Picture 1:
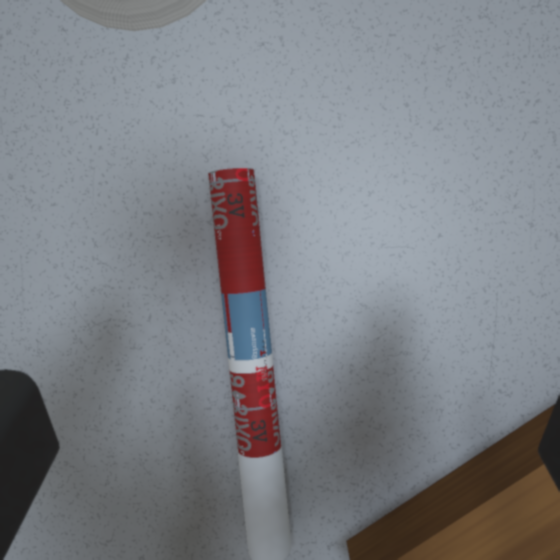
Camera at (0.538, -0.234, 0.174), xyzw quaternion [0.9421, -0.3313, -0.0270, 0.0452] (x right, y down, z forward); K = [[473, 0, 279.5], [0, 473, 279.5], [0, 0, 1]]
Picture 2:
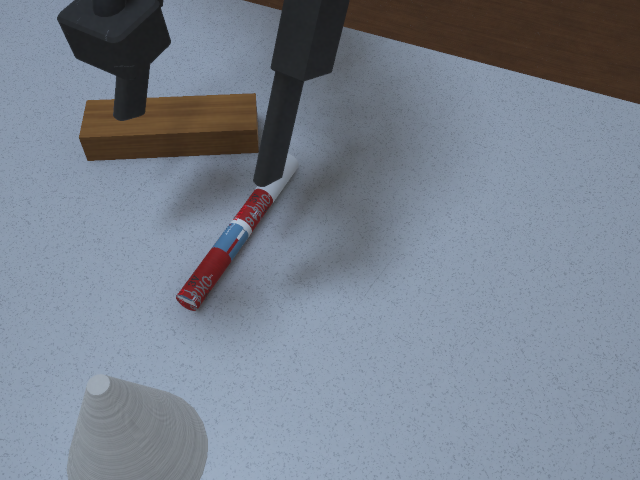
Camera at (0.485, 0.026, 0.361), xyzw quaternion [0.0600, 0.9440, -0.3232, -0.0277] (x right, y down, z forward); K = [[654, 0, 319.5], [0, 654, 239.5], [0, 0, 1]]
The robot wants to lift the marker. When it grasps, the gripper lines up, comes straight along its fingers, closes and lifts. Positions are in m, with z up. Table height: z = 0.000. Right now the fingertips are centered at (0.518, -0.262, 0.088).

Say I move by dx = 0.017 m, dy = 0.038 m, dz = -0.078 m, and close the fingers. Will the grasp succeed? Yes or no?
Yes

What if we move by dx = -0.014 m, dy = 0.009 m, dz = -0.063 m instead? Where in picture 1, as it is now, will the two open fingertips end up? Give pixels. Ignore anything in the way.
(99, 340) and (387, 340)

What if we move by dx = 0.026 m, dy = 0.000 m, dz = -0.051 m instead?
(205, 291) and (523, 291)

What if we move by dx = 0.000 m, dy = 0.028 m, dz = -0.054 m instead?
(80, 271) and (391, 270)
